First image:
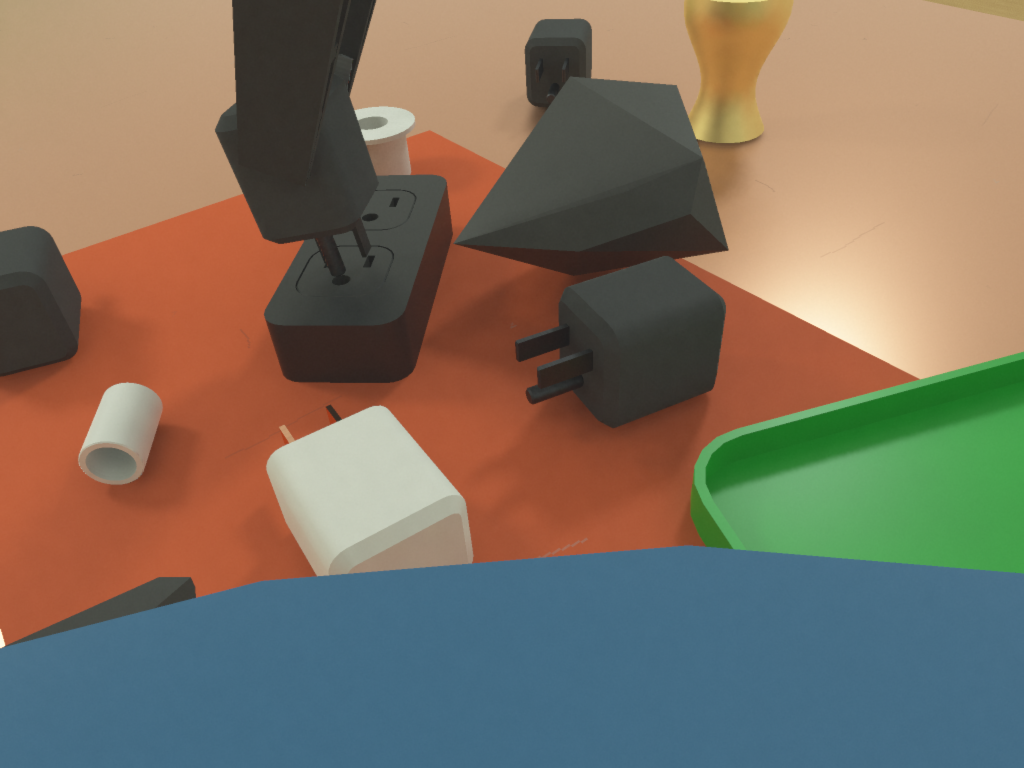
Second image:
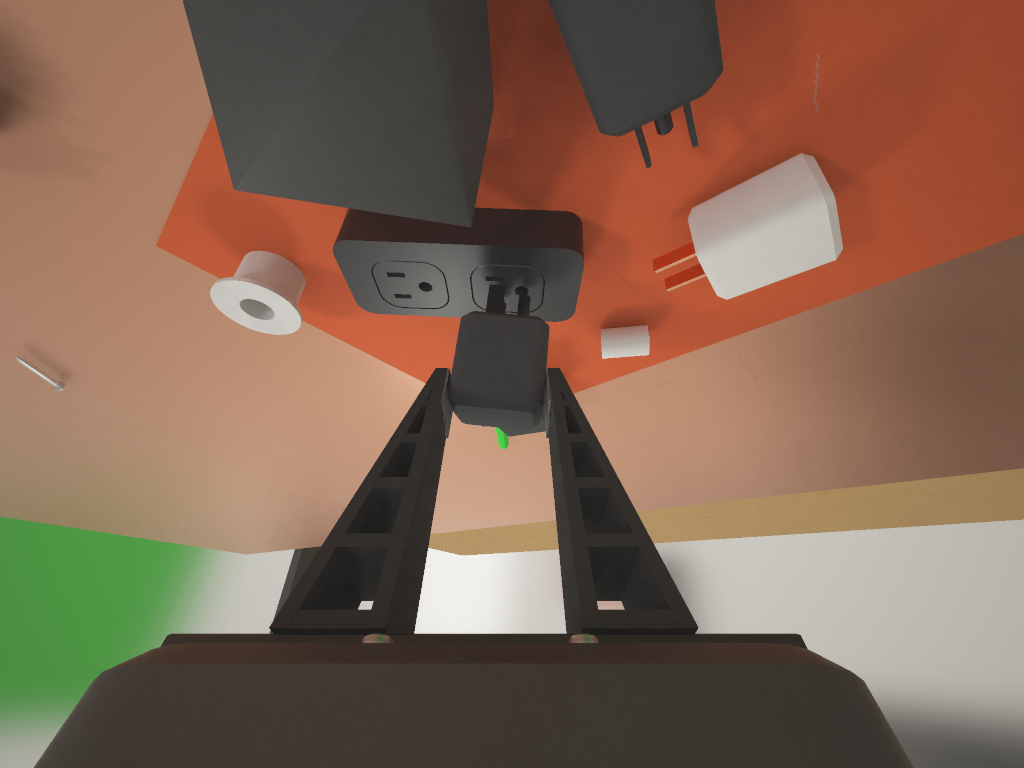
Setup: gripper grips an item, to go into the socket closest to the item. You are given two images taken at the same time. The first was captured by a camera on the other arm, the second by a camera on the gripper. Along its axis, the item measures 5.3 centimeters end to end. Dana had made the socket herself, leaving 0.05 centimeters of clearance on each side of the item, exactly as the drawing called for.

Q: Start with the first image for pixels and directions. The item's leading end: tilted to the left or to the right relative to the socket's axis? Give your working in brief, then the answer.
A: Leading end at (344, 264)
20 mm back along its center line: (321, 204)
If it were straight, that would be at (330, 205)
The difference has a component of 9.5 px to the left
At about 3.45 px/mm, that's 9.5 / 3.45 = 2.8 mm
Its rear end leans asin(2.8 / 20) = 8° that way, so its leading end points to the right
Answer: Right
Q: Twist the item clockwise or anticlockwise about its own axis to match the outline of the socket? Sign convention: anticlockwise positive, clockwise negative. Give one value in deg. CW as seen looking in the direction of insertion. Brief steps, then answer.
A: Across its leading end, its midline runs from (323, 267) to (365, 260)
Matched to the socket, that would run from (323, 267) to (365, 260)
So it's rolled about 0°
Answer: 0
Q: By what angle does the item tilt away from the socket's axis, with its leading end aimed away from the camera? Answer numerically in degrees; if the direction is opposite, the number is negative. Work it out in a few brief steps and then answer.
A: If it were straight, the item would be seen about 60° from end-on
It's seen about 67° from end-on
Its rear end leans 67 - 60 = 7° further from the camera, so its leading end points nearer to the camera
Answer: -7
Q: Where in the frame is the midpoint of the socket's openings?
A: (345, 270)
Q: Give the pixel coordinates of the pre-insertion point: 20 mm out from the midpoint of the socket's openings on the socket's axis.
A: (332, 212)
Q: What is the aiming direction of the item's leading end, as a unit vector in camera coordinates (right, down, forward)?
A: [0.22, 0.79, 0.58]
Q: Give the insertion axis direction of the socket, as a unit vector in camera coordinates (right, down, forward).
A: [0.06, 0.76, 0.64]
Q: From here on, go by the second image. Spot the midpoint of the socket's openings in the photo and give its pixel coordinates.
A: (507, 290)
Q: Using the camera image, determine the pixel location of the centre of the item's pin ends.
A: (510, 295)
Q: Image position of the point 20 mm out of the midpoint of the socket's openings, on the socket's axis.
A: (504, 328)
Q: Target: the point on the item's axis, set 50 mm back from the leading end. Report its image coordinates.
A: (496, 410)
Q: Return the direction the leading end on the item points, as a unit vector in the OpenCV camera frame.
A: [0.11, -0.93, 0.36]
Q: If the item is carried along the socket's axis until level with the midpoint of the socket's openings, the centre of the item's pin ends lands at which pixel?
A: (511, 289)
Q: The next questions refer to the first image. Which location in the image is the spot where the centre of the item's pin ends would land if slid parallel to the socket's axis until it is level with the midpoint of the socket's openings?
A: (346, 272)
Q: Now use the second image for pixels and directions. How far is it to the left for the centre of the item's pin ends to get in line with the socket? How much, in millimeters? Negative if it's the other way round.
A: 1.5
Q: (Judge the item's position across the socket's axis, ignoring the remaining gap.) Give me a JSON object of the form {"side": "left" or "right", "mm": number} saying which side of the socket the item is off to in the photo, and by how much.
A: {"side": "right", "mm": 1.5}
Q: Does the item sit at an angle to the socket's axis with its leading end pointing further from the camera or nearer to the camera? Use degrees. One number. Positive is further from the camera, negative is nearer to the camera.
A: -10
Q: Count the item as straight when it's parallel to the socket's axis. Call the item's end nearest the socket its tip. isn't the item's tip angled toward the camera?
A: yes
